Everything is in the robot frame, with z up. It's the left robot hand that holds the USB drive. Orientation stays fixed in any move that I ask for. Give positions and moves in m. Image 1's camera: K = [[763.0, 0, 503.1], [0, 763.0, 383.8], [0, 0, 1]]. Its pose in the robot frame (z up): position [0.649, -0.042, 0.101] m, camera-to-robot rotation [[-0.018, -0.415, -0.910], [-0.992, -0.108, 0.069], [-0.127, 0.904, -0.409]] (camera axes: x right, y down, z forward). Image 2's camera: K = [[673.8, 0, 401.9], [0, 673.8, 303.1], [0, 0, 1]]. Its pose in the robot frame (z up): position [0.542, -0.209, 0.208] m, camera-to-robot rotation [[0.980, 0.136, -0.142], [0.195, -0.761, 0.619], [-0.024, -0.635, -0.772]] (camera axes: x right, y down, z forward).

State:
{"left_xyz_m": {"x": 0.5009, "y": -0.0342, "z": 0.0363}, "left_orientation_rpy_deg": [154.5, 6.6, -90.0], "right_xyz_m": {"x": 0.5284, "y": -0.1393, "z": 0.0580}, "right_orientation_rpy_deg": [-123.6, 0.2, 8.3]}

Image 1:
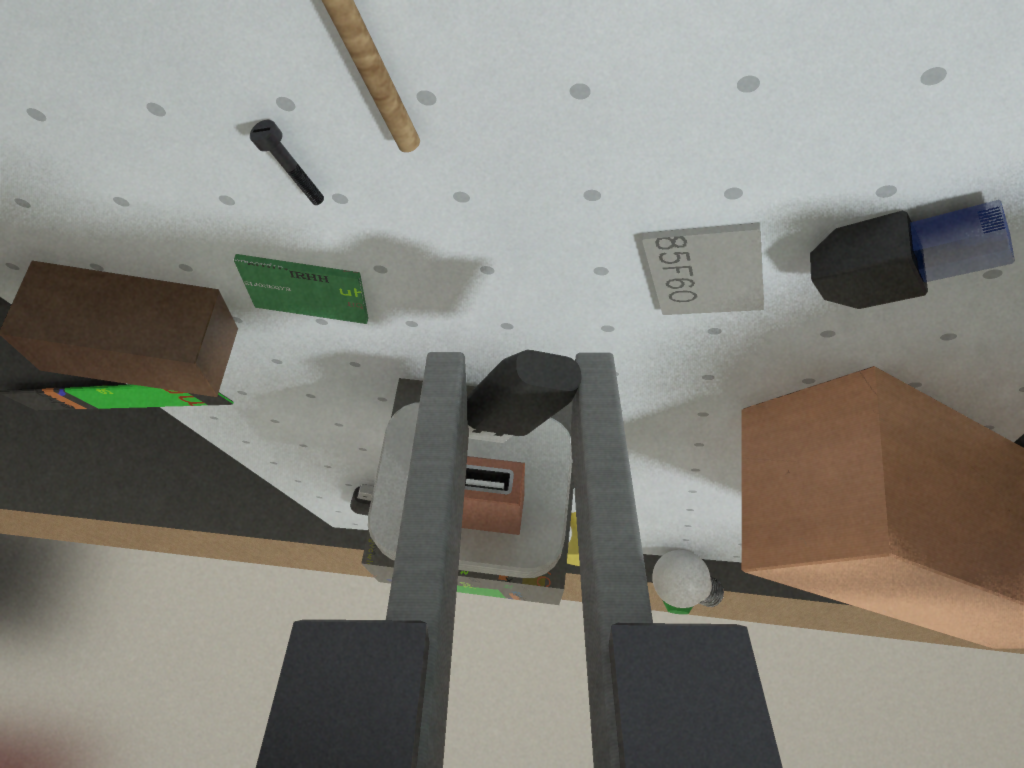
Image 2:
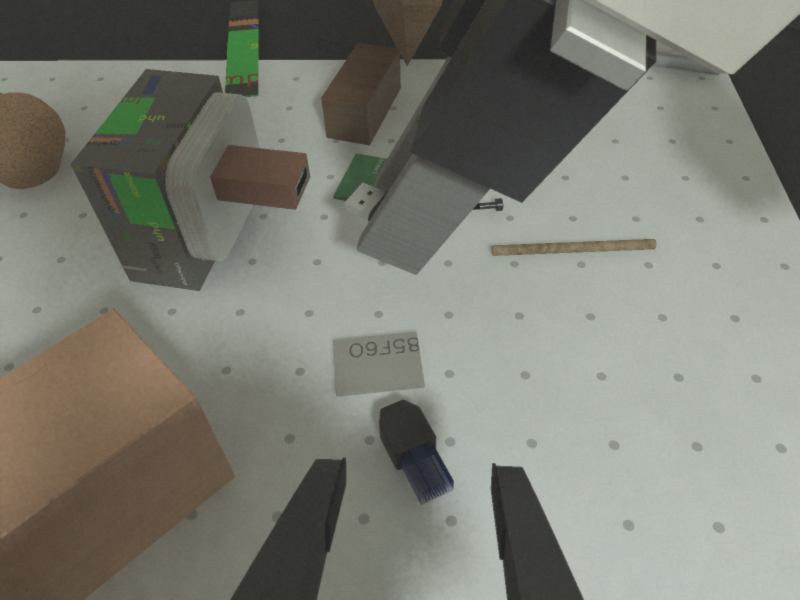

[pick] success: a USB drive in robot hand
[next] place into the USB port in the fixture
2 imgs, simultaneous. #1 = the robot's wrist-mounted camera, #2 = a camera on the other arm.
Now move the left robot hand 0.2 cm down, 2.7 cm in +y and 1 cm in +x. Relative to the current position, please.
{"x": 0.0100, "y": 0.0270, "z": -0.0020}
